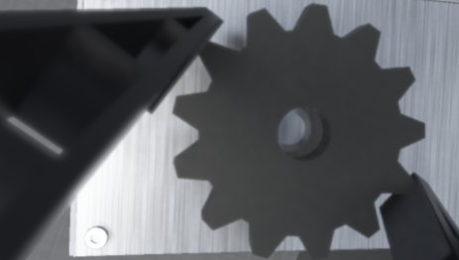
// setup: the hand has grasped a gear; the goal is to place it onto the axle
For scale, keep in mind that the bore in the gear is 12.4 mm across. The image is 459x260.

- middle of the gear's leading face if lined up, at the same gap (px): [293, 130]
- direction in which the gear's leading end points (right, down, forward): [-0.23, -0.07, 0.97]
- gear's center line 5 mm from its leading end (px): [302, 132]
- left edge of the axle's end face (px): [273, 129]
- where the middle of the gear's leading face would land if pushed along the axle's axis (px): [294, 129]
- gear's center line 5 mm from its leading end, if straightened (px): [302, 132]
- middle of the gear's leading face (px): [298, 130]

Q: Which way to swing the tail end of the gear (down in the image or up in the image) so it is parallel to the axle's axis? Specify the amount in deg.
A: 1° up

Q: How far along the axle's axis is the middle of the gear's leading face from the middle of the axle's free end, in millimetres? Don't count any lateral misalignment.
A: Can't tell exactly from nearly end-on: about 0 to 7 mm. A side view would help.
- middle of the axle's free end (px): [289, 128]

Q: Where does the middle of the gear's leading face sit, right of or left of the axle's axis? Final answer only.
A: right
